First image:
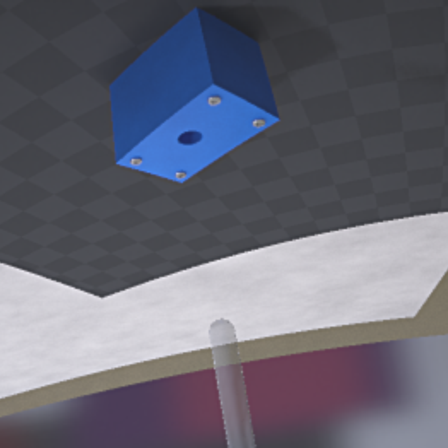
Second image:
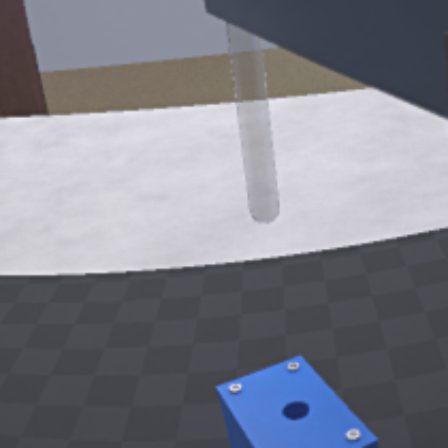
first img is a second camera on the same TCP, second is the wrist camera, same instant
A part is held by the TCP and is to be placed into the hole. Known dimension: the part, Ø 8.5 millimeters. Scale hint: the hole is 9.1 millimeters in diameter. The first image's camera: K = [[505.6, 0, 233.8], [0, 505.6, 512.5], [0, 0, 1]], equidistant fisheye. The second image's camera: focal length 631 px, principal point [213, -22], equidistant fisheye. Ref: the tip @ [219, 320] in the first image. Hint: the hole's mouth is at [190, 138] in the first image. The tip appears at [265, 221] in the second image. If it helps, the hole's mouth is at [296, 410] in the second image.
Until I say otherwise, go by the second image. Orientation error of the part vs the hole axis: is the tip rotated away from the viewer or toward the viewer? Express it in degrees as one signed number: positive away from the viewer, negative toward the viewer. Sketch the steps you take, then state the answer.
If it were straight, the part would be seen about 63° from end-on
It's seen about 61° from end-on
Its back end leans 63 - 61 = 2° toward the viewer, so its tip points away from the viewer
Final answer: 2
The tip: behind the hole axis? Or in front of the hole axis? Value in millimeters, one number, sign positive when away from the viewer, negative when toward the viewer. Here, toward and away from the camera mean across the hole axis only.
0.0
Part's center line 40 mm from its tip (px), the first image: [240, 438]
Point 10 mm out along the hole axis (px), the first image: [193, 158]
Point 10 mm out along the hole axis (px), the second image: [292, 389]
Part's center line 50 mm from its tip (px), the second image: [245, 50]
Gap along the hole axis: 75.4 mm
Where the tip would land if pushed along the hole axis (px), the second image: [295, 410]
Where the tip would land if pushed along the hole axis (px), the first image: [190, 138]
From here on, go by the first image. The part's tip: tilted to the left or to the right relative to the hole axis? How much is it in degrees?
Left, 1 degree
